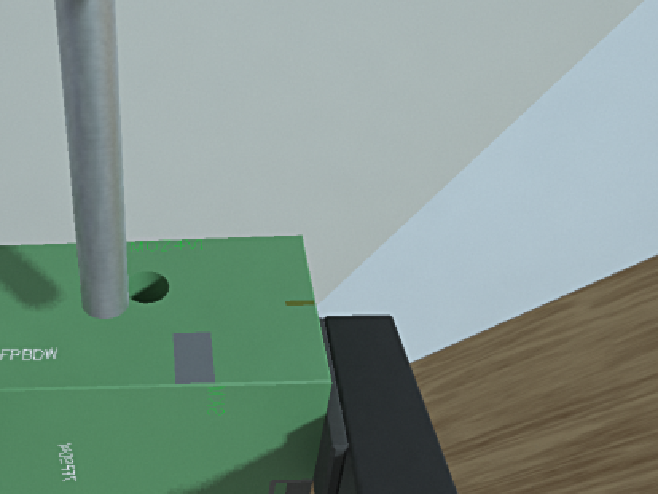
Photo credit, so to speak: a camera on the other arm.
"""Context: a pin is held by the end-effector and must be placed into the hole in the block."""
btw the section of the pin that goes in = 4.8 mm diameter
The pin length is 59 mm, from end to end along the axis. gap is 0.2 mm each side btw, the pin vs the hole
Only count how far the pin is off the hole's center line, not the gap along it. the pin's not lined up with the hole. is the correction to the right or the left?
to the right

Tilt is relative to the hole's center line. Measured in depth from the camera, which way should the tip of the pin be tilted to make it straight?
Away from the camera

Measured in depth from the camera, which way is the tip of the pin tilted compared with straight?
Toward the camera

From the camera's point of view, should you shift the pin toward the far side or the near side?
The far side
